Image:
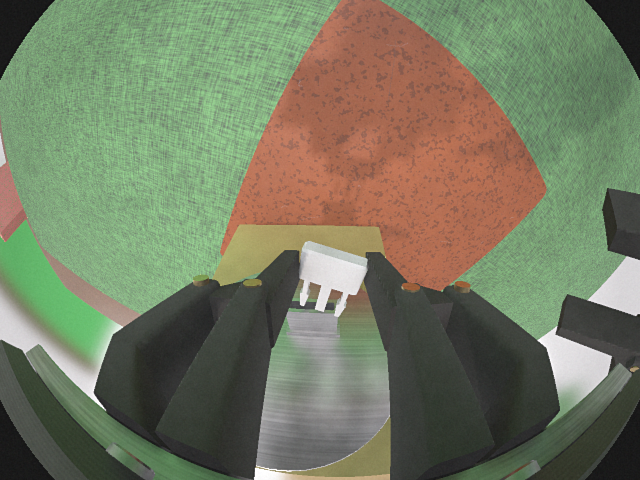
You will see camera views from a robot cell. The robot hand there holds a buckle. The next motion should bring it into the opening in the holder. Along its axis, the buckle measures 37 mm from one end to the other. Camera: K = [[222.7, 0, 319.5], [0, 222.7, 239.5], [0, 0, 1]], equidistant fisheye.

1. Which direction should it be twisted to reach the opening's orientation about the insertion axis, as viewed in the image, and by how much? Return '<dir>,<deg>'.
counterclockwise,12
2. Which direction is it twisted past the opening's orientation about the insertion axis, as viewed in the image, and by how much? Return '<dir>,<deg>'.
clockwise,12
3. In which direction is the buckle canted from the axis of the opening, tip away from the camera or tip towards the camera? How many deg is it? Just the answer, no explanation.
towards, 1 degree
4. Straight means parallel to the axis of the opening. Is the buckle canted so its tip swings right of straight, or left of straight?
Left
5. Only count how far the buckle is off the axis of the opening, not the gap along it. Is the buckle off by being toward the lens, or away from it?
Toward the lens, 3.2 mm.
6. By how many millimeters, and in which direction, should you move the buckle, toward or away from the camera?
3.2 mm away from the camera
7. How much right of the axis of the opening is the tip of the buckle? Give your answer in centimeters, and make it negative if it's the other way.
+0.41
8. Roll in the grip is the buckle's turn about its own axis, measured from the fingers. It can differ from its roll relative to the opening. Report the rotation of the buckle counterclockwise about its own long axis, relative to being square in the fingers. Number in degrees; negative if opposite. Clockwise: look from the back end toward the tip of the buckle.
-12
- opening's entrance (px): [311, 305]
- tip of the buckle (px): [320, 307]
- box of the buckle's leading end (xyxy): [299, 298, 340, 317]
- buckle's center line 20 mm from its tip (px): [327, 282]
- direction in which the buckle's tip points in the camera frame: [-0.17, 0.77, 0.62]
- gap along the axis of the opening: 0.24 cm
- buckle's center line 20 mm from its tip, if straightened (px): [319, 283]
